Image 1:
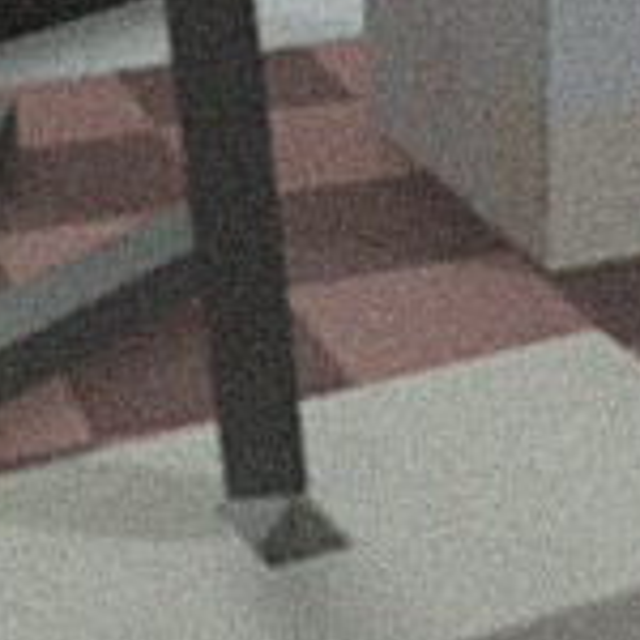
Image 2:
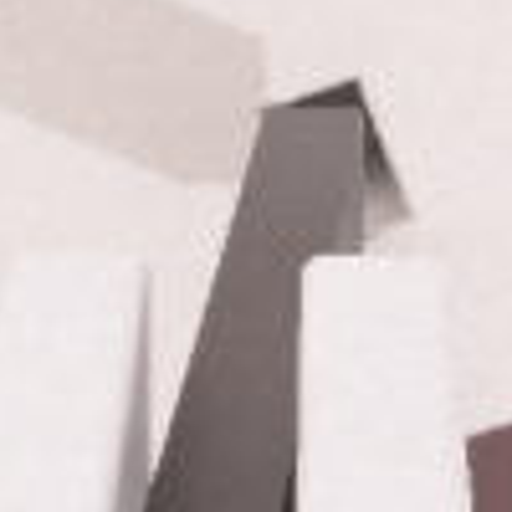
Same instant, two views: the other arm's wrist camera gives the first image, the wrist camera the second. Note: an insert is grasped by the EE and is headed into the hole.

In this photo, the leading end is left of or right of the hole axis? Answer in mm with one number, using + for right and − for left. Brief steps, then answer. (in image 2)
Leading end at [314, 176], hole at [335, 167]
Gap along the axis ≈ 4.4 mm
Pushed straight in, it lands at [316, 154]
Its miss has a component of 19.2 px left
Scale that way ≈ 15.96 px/mm
Offset = 19.2 / 15.96 = 1.2 mm
Answer: -1.2
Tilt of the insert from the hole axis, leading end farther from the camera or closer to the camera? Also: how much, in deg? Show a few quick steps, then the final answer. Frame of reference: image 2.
If it were straight, the insert would be seen about 18° from end-on
It's seen about 21° from end-on
Its back end leans 21 - 18 = 3° farther from the camera, so its leading end points closer to the camera
Answer: 3° closer
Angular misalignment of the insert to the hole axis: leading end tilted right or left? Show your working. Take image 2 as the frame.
Leading end at [314, 176]
30 mm back along its center line: [266, 378]
If it were straight, that would be at [298, 361]
The difference has a component of 30.2 px left
At about 19.33 px/mm, that's 30.2 / 19.33 = 1.6 mm
Its back end leans asin(1.6 / 30) = 3° that way, so its leading end points right
Answer: right
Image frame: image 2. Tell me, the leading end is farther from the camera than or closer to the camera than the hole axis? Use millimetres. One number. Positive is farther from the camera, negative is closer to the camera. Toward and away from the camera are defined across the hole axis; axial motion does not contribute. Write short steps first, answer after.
Image 2: leading end at [314, 176], hole at [335, 167]
Image 1: leading end at [265, 468], hole at [284, 525]
Let g be the gap along the axis, d the offset away from image 2's camera, and s the offset to the right in image 2
s ≈ -1.2 mm
In image 2 it looks 0.7 mm out along the axis: 0.31 g + 0.95 d + 0.01 s = 0.7
In image 1 it looks 4.2 mm out along the axis: 0.87 g - 0.49 d - 0.02 s = 4.2
Solving: g = 4.4 mm, d = -0.7 mm
Answer: -0.7
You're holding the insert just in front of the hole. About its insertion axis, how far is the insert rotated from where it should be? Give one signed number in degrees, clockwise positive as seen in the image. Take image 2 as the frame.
+21°
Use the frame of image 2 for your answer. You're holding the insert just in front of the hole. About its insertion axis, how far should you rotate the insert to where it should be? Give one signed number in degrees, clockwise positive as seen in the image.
-21°
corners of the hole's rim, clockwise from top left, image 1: [216, 507], [296, 487], [354, 544], [271, 567]
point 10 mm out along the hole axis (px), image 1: [277, 403]
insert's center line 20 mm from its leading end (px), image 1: [235, 218]
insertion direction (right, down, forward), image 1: [0.05, 0.91, 0.41]
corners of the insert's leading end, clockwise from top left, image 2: [274, 110], [356, 113], [355, 242], [273, 238]
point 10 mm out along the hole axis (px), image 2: [331, 220]
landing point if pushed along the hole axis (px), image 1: [267, 521]
